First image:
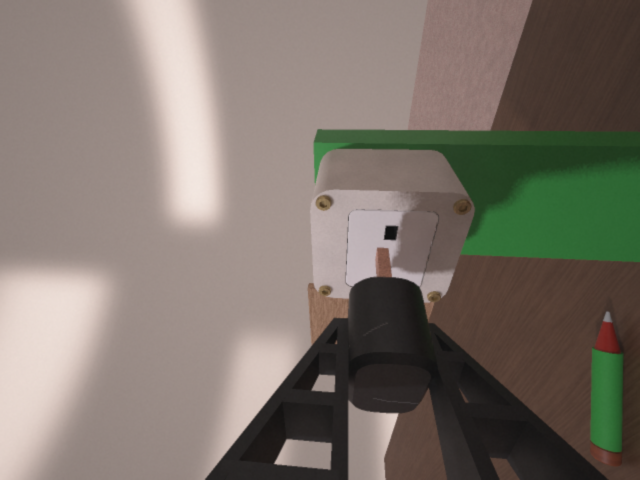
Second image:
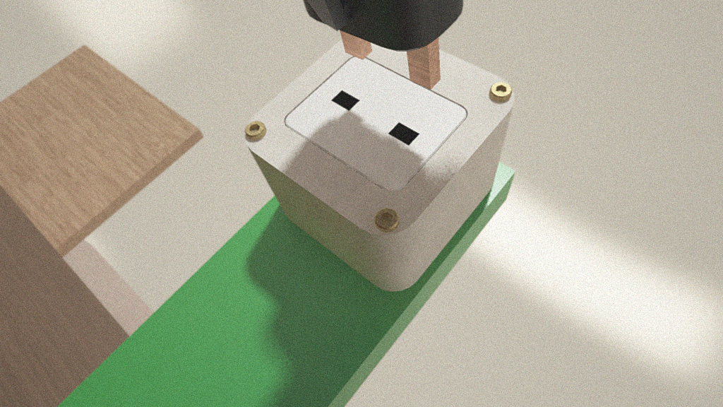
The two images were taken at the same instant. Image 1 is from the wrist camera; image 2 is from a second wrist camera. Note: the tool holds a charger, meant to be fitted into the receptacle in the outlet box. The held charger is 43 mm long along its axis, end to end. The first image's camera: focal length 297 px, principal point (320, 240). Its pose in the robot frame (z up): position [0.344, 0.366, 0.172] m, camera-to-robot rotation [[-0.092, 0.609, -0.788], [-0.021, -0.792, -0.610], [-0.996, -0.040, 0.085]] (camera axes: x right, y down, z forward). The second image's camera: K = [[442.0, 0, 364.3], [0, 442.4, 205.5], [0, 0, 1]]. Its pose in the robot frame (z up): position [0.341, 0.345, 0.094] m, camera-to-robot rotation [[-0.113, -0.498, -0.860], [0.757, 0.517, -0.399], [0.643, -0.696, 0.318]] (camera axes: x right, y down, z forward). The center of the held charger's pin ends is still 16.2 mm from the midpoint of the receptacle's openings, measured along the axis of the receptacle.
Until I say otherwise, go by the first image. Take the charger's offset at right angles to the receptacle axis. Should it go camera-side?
No.

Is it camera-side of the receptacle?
Yes.

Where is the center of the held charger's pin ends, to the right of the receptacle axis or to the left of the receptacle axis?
left

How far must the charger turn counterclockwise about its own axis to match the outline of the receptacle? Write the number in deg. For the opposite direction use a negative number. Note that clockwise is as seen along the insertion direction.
0

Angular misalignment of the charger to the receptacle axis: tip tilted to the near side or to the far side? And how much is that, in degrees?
near side, 5 degrees

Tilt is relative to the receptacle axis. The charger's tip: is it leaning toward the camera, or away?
toward

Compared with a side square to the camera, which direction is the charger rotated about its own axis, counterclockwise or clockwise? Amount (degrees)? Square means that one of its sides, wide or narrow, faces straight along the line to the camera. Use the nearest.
clockwise, 9 degrees

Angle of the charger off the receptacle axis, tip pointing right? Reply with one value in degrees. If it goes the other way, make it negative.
1
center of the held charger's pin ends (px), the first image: (378, 273)
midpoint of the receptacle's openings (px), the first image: (387, 253)
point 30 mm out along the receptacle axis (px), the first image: (395, 308)
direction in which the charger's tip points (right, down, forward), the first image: [0.08, -0.67, 0.74]
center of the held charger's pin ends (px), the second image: (390, 66)
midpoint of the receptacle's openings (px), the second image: (373, 116)
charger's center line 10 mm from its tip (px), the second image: (385, 33)
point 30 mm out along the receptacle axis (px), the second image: (361, 28)
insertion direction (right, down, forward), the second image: [0.11, 0.50, 0.86]
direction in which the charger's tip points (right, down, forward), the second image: [0.18, 0.53, 0.83]
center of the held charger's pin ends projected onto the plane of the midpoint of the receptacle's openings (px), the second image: (394, 110)
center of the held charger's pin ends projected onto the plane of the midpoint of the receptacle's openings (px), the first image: (376, 246)

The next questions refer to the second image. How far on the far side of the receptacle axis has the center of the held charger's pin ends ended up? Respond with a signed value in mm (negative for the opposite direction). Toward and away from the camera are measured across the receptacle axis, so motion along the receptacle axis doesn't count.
1.4
